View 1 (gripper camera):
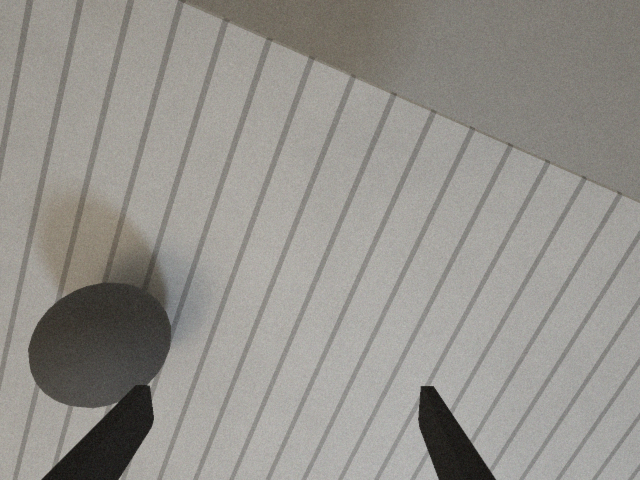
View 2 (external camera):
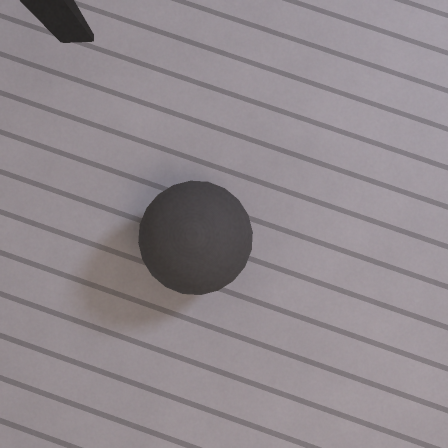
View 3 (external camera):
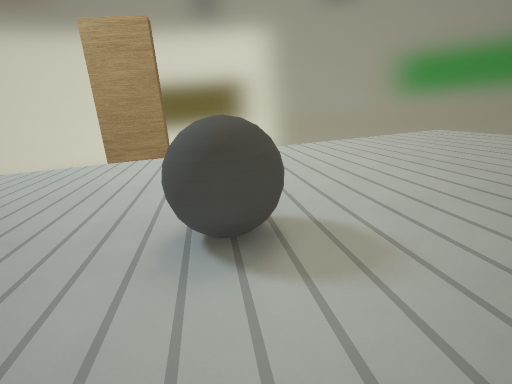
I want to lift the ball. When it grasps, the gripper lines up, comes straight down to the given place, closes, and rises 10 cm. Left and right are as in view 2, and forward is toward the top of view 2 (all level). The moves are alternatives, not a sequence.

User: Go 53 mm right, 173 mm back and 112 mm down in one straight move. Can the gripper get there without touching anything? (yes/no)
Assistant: no

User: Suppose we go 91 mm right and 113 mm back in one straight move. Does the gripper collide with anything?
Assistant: No

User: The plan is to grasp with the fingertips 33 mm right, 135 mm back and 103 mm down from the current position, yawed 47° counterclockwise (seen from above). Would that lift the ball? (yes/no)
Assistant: yes

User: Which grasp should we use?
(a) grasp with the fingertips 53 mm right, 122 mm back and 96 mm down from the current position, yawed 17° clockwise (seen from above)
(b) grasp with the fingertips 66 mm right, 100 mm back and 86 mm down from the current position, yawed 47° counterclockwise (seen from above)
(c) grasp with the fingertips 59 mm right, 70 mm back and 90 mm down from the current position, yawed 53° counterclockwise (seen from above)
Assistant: (a)

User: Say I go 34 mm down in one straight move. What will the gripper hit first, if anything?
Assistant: Nothing

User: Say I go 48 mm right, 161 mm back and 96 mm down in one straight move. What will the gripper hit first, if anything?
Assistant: The ball

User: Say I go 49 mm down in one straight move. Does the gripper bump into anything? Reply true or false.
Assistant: false
